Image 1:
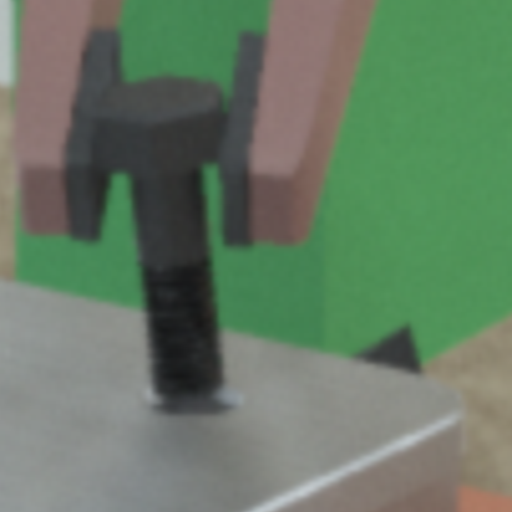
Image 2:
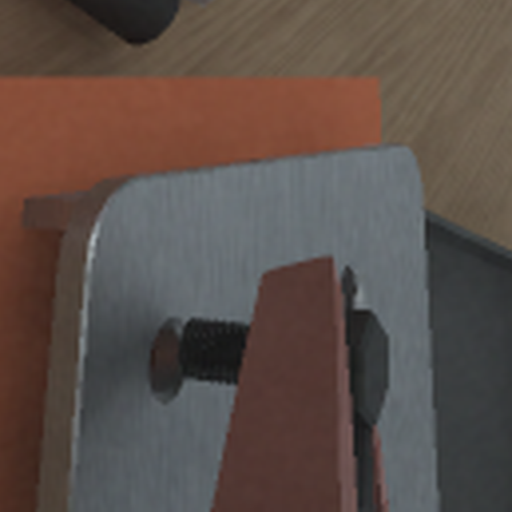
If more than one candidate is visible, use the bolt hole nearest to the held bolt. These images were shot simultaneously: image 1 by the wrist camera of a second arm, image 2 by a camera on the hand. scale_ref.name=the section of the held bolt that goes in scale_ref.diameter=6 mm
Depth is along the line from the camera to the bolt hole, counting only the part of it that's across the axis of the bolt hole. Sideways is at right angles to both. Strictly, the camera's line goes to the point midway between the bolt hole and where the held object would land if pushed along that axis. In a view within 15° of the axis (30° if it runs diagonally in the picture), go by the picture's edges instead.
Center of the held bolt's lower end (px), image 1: (188,388)
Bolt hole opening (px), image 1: (191,399)
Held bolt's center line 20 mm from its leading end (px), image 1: (162,143)
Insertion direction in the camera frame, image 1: [-0.01, 0.92, 0.39]
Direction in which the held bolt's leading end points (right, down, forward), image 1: [0.09, 0.89, 0.45]
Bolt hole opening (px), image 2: (169,359)
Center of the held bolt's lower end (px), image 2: (188,347)
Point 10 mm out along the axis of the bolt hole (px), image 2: (241,366)
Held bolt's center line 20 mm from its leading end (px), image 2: (344,365)
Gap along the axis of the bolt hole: 1.5 mm
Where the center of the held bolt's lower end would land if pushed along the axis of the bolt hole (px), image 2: (178,346)
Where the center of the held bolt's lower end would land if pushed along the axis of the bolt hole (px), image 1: (188,406)

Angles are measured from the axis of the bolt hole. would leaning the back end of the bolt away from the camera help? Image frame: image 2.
no

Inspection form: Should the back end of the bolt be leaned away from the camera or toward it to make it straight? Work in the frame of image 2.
The back end should be leaned 7° toward the camera.

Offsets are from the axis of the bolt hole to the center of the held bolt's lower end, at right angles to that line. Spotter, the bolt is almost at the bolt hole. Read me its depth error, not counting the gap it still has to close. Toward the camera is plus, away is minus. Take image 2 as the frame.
-1.4 mm

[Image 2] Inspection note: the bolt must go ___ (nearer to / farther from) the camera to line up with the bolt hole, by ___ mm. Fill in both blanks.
Nearer to, 1.4 mm

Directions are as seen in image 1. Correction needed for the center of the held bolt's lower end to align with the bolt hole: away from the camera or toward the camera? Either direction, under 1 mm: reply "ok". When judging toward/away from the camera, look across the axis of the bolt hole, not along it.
Away
